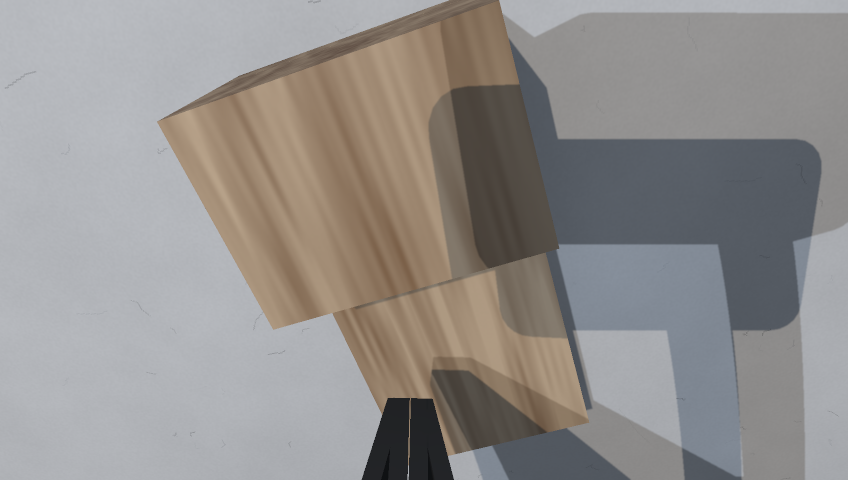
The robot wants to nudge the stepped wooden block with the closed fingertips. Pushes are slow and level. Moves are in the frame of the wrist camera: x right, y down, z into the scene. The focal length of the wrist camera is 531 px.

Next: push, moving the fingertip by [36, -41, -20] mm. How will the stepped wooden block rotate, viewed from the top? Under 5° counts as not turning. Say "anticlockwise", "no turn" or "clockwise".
no turn
